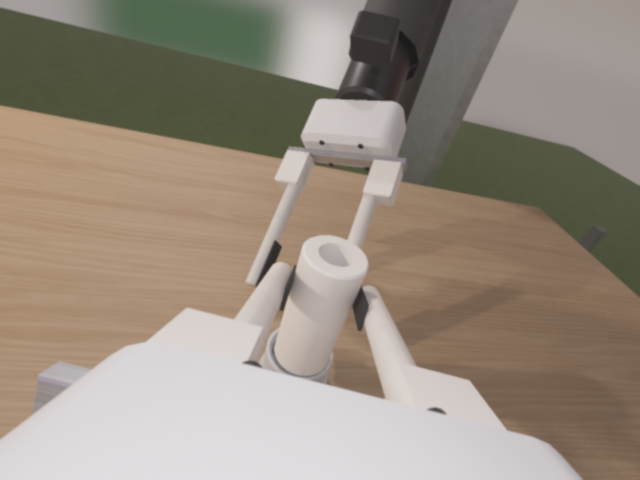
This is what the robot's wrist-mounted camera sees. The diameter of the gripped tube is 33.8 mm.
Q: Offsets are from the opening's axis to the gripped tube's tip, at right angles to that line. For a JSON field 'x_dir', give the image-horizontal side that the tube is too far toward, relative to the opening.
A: right
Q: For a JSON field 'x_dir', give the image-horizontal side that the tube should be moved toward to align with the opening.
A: left
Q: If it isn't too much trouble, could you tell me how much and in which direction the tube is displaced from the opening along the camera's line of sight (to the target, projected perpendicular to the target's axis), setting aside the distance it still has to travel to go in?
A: 1.8 mm toward the camera
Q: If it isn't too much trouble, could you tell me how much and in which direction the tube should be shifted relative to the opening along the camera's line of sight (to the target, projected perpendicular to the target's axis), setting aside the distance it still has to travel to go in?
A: 1.8 mm away from the camera
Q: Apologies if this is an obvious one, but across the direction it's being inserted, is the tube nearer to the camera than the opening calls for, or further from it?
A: nearer
